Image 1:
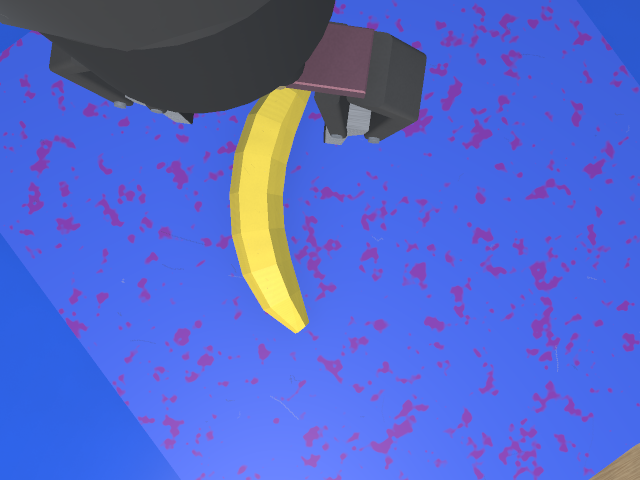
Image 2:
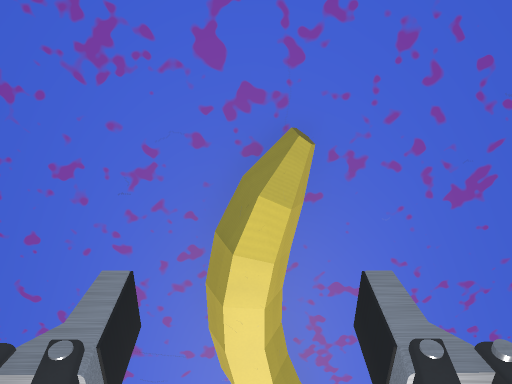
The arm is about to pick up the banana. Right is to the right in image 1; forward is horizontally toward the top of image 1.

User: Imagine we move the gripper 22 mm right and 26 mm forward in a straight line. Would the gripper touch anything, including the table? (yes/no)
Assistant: no
